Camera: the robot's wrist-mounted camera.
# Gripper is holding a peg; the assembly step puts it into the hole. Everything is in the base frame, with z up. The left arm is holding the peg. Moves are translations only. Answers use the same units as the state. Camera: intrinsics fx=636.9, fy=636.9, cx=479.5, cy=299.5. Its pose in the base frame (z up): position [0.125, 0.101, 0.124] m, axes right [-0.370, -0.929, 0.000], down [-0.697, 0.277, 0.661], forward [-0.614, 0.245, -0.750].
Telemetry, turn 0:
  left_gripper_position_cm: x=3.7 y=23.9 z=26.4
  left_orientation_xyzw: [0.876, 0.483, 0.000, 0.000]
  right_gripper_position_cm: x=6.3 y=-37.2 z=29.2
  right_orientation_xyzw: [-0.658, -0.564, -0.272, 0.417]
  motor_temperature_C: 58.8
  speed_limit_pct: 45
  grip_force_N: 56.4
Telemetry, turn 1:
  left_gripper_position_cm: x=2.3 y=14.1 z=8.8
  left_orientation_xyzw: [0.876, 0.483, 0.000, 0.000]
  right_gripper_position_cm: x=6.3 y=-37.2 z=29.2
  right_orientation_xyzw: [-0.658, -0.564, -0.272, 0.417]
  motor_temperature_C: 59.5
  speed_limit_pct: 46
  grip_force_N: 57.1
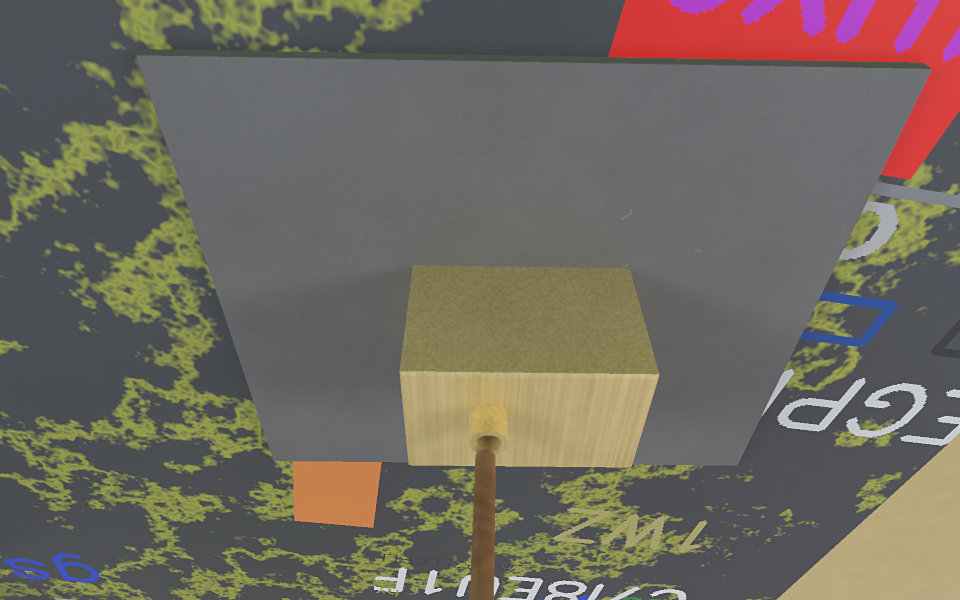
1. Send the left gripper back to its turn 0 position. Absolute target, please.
x=3.7 y=23.9 z=26.4

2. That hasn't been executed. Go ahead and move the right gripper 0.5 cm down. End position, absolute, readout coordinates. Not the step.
x=6.3 y=-37.2 z=28.7
